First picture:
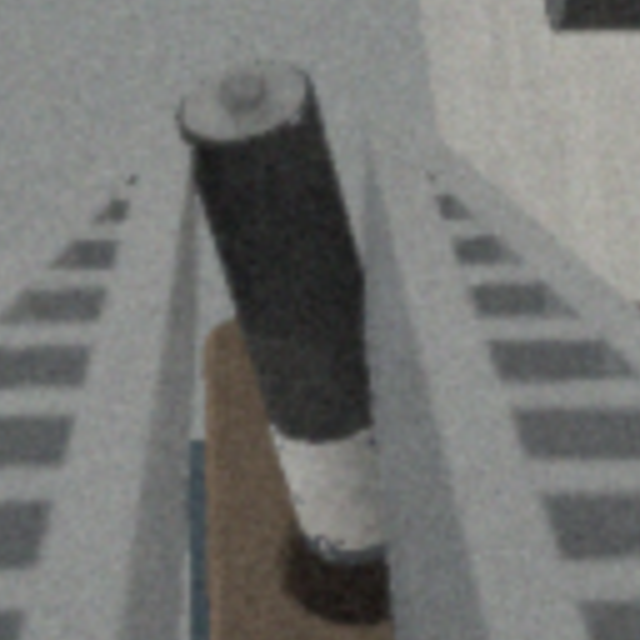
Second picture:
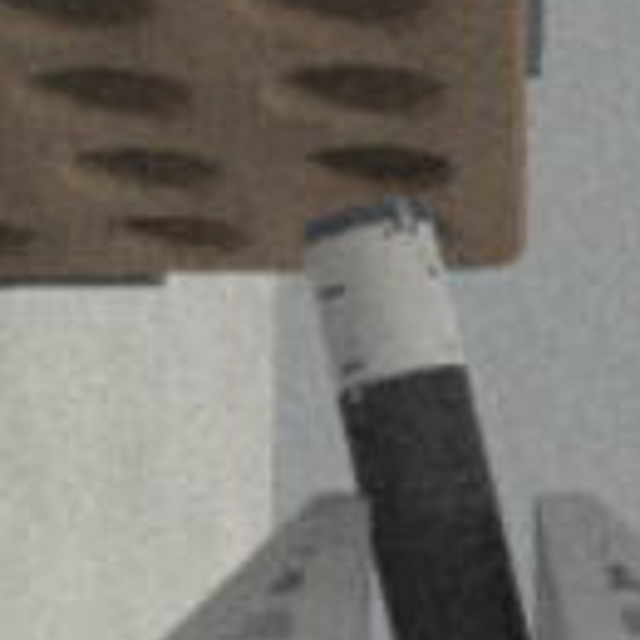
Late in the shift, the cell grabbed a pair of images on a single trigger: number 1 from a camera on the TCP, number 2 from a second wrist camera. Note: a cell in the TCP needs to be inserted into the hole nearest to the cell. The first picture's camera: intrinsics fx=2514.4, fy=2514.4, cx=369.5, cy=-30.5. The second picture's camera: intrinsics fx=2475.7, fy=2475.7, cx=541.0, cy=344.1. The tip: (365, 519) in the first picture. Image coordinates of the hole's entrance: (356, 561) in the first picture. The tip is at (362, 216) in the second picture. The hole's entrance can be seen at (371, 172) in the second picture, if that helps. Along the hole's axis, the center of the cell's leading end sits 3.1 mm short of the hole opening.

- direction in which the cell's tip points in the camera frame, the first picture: [0.20, 0.82, 0.53]
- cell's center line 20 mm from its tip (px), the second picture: (419, 459)
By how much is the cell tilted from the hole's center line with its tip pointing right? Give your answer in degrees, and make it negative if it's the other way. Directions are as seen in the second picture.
-13
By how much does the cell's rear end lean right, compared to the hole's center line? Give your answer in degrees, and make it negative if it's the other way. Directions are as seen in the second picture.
13
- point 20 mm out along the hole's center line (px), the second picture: (371, 419)
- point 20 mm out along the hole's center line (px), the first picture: (361, 391)
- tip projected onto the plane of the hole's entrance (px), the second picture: (362, 179)
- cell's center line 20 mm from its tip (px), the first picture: (313, 340)
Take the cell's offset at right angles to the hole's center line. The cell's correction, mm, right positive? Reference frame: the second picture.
1 mm
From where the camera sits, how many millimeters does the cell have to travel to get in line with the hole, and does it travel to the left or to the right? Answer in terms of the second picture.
1 mm, to the right
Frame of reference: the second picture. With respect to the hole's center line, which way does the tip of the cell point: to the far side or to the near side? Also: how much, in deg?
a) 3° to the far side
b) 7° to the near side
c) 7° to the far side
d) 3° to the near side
d
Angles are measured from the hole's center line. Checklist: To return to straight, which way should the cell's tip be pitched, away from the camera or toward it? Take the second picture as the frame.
The tip should be pitched 3° away from the camera.
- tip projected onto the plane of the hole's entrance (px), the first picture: (364, 544)
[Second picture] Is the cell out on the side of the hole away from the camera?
Yes
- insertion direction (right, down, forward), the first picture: [-0.02, 0.81, 0.59]
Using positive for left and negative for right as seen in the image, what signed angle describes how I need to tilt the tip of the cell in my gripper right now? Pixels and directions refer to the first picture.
13°
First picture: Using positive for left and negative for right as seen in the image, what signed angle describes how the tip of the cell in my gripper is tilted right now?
-13°
